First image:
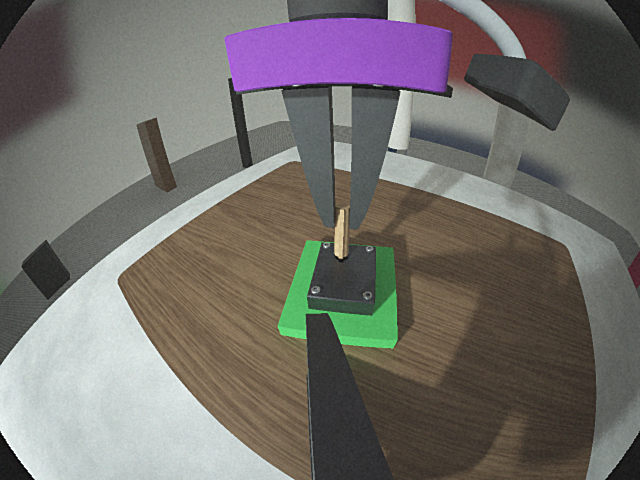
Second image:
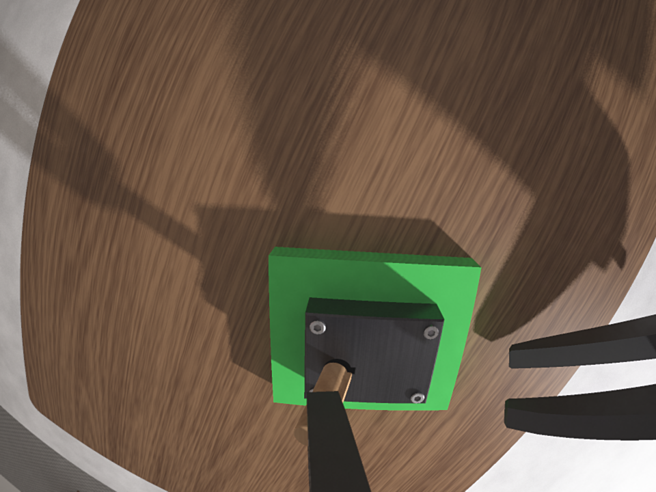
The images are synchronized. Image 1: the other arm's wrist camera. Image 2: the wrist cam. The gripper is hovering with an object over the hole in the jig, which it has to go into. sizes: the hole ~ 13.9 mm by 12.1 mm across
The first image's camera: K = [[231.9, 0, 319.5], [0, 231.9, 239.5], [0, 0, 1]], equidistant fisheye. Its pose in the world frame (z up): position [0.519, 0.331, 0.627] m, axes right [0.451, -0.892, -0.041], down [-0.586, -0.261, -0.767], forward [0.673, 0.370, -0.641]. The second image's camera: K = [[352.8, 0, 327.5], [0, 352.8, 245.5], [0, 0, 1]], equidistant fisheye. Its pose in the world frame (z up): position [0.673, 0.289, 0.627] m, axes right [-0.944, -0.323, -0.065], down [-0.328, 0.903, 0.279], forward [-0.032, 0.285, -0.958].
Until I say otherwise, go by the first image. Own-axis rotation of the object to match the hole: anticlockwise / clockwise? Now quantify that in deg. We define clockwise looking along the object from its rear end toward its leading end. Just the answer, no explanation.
1 deg clockwise
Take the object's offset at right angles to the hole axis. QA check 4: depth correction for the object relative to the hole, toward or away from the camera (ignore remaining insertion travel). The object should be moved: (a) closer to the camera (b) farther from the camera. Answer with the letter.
a
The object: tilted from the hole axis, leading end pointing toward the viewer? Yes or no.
Yes
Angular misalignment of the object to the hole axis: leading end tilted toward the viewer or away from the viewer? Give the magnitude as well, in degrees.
11 deg toward
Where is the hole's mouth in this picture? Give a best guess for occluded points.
(342, 255)
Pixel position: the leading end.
(341, 253)
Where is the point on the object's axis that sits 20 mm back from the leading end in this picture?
(342, 231)
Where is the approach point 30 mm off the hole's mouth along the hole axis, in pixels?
(342, 225)
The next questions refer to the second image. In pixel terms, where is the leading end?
(335, 372)
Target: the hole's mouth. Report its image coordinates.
(337, 370)
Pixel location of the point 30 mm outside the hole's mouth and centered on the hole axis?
(333, 415)
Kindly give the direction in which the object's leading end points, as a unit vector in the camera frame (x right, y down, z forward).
[0.25, -0.27, 0.93]
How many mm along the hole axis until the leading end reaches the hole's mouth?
1.1 mm
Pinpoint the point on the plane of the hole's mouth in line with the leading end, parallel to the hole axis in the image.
(335, 371)
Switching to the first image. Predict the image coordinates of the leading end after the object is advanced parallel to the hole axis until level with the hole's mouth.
(341, 254)
